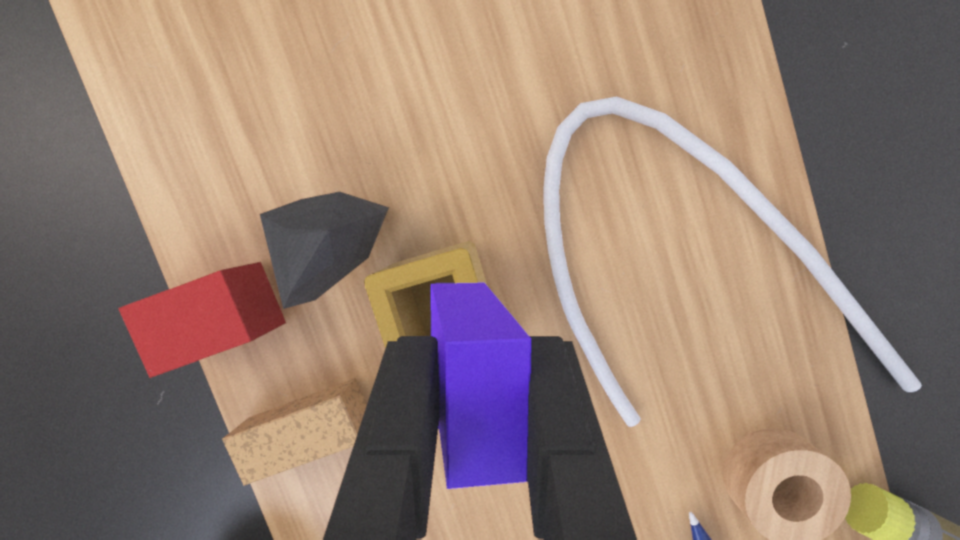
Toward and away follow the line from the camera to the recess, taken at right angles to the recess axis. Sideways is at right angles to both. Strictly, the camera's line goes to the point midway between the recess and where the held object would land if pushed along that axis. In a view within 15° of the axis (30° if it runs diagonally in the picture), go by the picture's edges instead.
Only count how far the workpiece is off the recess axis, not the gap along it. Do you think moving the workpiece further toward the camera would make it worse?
Yes
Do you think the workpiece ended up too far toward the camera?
Yes
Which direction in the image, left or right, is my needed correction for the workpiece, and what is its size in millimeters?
Left, 6 mm
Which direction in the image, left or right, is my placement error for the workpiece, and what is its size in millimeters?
Right, 6 mm
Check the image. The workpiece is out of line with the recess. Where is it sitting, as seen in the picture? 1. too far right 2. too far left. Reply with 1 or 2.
1
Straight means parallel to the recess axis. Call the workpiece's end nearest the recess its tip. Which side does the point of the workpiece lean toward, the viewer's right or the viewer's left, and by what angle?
The viewer's left, 11°
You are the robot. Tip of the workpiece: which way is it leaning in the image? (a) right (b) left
b
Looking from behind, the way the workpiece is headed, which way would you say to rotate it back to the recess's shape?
Counterclockwise.
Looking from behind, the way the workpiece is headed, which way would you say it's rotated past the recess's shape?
Clockwise.
